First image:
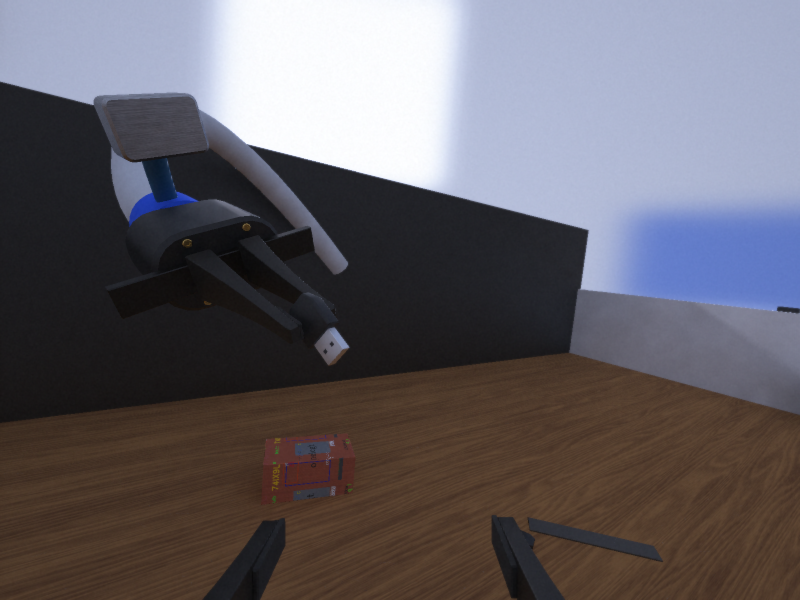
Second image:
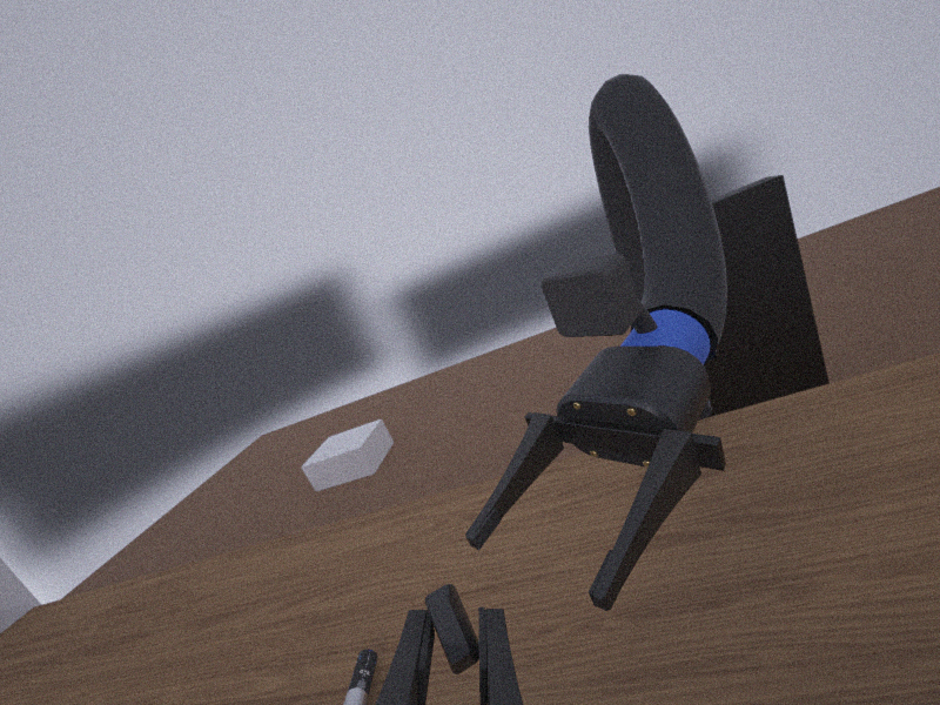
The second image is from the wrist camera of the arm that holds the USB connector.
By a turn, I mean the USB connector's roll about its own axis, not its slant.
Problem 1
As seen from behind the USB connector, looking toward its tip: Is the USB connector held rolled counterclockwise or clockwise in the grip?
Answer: Counterclockwise
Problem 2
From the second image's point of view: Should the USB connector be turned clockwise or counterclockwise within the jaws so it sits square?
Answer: Clockwise
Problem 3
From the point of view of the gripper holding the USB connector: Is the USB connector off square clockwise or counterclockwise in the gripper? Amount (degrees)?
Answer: 27° counterclockwise
